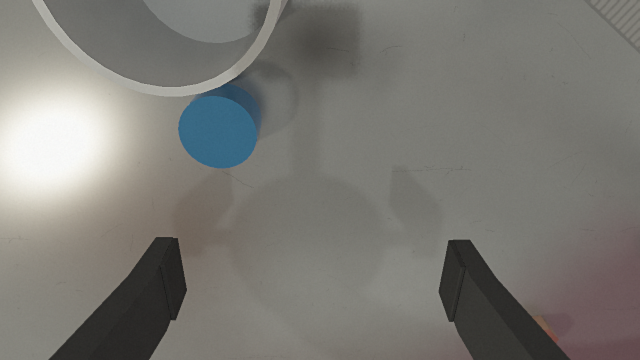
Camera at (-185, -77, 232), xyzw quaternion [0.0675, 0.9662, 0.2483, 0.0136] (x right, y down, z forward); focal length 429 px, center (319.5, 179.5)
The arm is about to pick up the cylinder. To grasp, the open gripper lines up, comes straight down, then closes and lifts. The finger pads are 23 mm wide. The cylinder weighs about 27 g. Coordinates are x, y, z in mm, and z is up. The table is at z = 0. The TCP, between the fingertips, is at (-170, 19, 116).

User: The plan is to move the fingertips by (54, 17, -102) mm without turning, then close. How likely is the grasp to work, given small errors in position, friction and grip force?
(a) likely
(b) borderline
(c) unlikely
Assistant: c
